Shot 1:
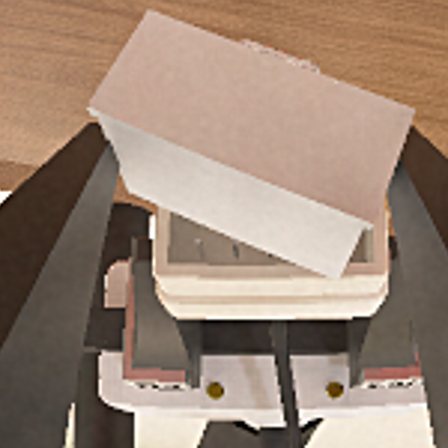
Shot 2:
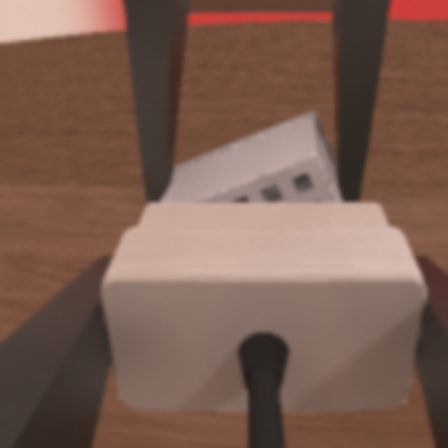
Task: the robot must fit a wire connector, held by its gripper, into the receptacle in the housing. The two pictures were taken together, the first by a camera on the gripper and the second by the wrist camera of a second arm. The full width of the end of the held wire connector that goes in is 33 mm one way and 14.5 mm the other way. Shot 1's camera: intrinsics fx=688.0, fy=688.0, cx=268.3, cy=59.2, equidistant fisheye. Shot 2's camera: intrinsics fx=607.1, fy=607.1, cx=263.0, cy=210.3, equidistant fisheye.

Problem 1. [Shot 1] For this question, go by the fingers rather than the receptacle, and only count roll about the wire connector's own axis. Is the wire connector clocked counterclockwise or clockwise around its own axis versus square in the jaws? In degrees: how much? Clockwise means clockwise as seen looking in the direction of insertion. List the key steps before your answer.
Across its leading end, its midline runs from [150, 152] to [356, 236]
Square in the fingers, that would run from [138, 192] to [362, 194]
So it's rolled about 23° clockwise
So: 23 degrees clockwise
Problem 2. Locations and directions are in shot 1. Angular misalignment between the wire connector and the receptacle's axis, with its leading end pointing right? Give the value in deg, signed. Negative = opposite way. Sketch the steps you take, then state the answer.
Leading end at [250, 194]
20 mm back along its center line: [251, 133]
If it were straight, that would be at [244, 133]
The difference has a component of 6.8 px right
At about 8.32 px/mm, that's 6.8 / 8.32 = 0.8 mm
Its rear end leans asin(0.8 / 20) = 2° that way, so its leading end points left
So: -2
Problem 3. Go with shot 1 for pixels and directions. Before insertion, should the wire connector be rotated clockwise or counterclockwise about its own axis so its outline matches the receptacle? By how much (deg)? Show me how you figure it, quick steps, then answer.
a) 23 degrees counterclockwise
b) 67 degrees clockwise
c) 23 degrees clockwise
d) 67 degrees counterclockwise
Across its leading end, its midline runs from [150, 152] to [356, 236]
Matched to the receptacle, that would run from [138, 192] to [362, 194]
So it's rolled about 23° clockwise
So: a
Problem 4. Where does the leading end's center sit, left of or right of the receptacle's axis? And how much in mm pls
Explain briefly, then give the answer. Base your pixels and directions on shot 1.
Leading end at [250, 194], receptacle at [270, 221]
Gap along the axis ≈ 13.0 mm
Pushed straight in, it lands at [253, 223]
Its miss has a component of 17.1 px left
Scale that way ≈ 6.13 px/mm
Offset = 17.1 / 6.13 = 2.8 mm
So: 2.8 mm left
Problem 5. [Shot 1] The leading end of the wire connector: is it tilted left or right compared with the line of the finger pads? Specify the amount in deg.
0 degrees
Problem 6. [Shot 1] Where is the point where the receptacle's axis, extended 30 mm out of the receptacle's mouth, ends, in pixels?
[268, 142]
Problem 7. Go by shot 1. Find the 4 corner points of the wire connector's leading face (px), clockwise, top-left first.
[172, 113], [372, 193], [338, 281], [128, 192]
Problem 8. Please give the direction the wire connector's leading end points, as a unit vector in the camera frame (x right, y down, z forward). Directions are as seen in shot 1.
[-0.03, 0.54, 0.84]
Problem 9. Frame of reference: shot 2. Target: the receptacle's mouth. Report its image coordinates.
[263, 255]
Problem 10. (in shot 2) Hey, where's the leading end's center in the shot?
[248, 219]
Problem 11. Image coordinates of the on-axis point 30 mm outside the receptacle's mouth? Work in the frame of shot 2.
[263, 185]
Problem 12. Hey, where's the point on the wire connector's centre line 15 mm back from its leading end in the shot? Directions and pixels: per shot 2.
[253, 188]
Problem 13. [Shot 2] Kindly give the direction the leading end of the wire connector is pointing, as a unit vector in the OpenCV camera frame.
[-0.04, 0.42, -0.90]
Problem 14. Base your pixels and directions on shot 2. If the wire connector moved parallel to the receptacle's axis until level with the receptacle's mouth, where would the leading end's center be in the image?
[246, 254]
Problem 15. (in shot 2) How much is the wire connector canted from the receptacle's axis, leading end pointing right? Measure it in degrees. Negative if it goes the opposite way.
-2
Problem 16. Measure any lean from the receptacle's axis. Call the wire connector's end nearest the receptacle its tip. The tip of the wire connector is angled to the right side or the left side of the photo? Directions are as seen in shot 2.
It is angled to the left side.
